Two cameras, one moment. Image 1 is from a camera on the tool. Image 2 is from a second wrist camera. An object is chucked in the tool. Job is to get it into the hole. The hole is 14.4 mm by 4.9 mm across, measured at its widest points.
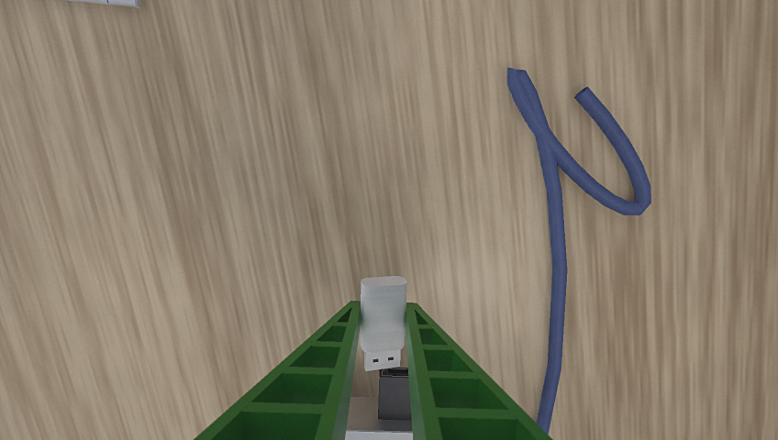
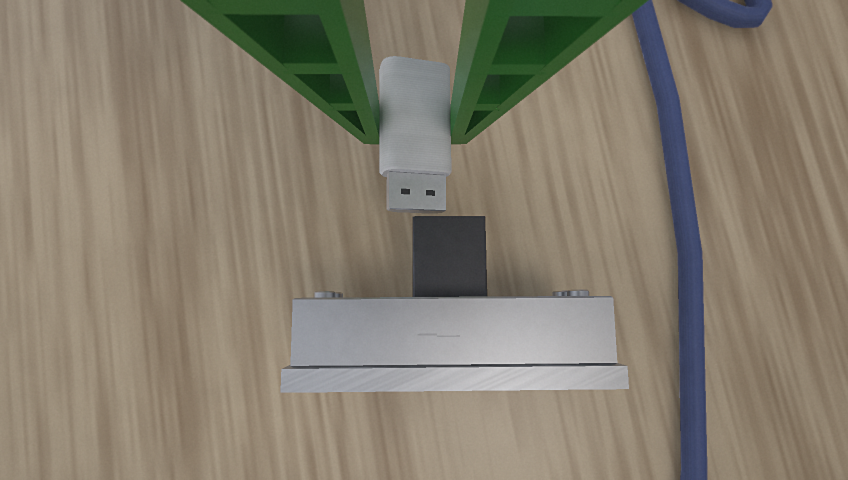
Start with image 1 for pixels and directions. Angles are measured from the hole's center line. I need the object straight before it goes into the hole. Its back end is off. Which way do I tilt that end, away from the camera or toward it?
Away from the camera.
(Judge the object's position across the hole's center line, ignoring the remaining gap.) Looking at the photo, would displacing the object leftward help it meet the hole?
No
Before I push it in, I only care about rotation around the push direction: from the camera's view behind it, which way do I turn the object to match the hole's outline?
Clockwise
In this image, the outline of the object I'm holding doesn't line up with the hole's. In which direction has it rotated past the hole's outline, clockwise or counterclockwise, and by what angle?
Counterclockwise, 15°.
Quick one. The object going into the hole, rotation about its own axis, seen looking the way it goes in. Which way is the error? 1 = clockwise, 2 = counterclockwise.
2
